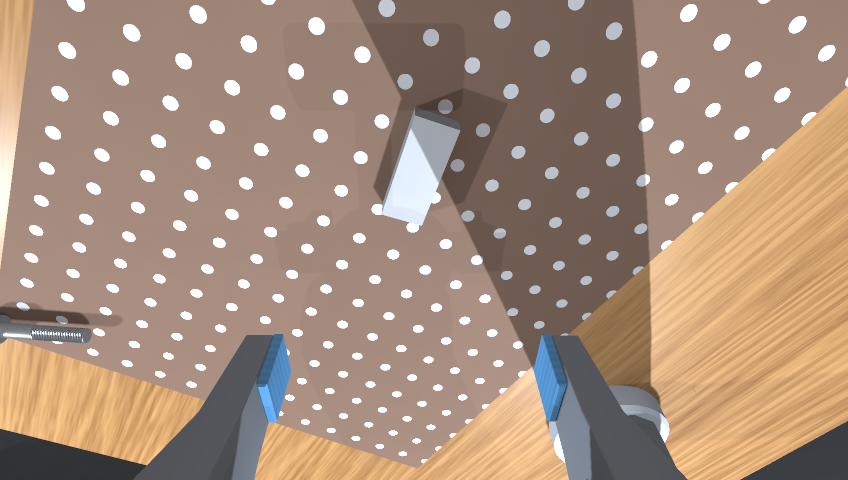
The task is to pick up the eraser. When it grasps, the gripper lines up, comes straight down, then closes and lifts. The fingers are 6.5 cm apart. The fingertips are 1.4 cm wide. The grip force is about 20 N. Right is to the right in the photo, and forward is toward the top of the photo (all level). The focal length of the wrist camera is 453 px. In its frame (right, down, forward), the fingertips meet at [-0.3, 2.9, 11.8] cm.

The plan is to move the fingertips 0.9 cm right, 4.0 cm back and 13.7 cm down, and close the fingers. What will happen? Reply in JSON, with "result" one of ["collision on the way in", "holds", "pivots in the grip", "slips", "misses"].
{"result": "holds"}

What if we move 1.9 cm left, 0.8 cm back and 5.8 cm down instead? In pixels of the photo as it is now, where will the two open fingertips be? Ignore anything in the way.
[277, 246] and [451, 247]

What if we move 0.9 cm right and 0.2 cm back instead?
[325, 358] and [571, 358]

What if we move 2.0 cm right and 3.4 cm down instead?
[374, 271] and [575, 271]

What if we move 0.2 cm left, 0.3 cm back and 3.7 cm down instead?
[308, 272] and [504, 273]
